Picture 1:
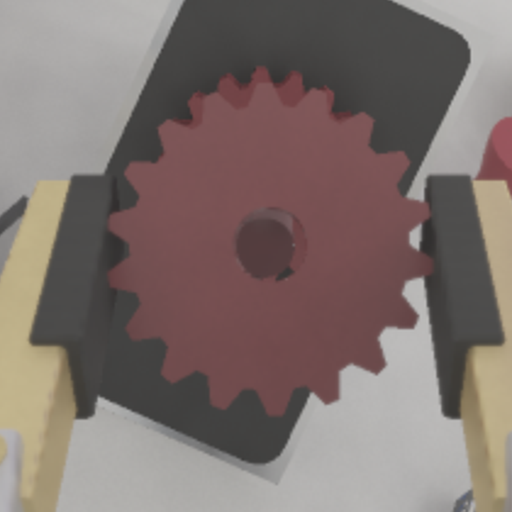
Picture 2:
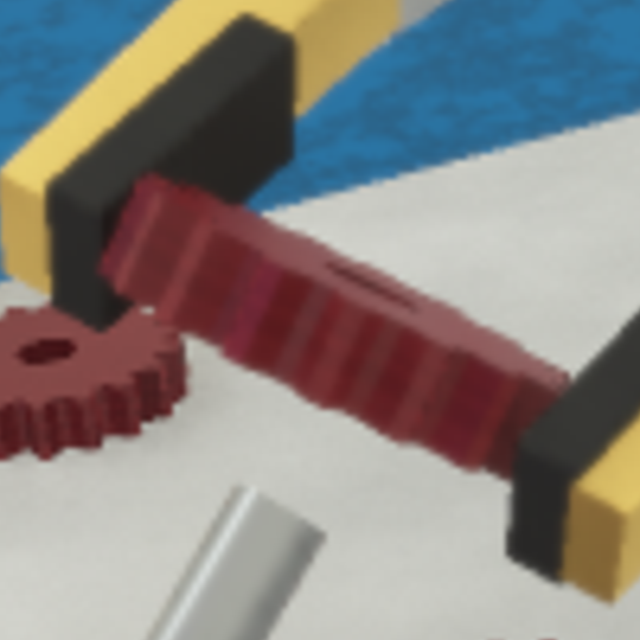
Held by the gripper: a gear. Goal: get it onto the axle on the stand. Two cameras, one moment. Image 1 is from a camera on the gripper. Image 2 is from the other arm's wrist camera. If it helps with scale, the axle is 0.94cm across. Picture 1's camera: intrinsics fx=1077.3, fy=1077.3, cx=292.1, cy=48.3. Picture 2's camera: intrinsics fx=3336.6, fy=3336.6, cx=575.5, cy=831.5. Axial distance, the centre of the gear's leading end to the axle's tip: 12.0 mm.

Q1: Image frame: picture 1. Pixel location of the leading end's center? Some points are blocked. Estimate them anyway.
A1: (271, 245)
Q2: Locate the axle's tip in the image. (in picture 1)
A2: (264, 247)
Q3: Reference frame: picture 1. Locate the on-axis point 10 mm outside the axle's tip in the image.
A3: (263, 265)
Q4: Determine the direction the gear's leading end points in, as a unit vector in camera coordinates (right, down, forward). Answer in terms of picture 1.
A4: [0.00, 0.20, 0.98]
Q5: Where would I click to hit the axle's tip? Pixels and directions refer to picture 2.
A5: (280, 511)
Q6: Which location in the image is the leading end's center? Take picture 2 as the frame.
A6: (327, 378)
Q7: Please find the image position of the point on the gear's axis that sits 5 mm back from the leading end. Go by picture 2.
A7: (351, 326)
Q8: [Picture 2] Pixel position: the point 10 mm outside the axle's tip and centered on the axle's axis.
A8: (336, 415)
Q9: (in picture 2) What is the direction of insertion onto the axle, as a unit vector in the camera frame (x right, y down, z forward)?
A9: [-0.49, 0.87, -0.07]
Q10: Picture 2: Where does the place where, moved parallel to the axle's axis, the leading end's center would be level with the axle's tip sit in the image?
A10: (259, 494)
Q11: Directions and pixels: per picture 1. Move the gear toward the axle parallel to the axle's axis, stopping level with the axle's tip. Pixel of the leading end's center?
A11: (270, 225)
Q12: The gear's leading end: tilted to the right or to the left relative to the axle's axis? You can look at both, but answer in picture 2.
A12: right
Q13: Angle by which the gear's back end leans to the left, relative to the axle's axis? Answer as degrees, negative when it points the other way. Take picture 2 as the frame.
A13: +5
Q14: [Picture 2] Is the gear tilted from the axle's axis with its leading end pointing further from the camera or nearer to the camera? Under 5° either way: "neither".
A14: further
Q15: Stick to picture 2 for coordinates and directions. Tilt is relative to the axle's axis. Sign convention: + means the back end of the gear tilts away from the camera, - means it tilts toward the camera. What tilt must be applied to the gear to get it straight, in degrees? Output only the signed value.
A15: +15
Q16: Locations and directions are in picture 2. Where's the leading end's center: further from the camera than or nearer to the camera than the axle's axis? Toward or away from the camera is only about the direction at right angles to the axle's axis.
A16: nearer
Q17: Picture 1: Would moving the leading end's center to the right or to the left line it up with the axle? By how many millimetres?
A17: 1.0 mm left
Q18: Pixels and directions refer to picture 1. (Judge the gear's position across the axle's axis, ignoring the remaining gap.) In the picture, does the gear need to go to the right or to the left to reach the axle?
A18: It needs to go to the left.
